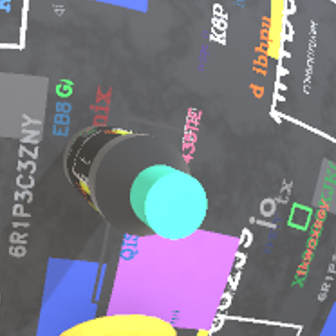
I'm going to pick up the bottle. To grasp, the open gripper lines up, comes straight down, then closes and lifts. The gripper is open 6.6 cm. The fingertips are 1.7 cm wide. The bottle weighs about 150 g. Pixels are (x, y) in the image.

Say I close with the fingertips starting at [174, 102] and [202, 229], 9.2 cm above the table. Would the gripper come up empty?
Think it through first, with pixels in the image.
Way in: clear.
The fingers overlap it by 1.0 cm from their tips.
They meet a corner or a slope.
That's too steep for friction to hold.
Answer: Yes
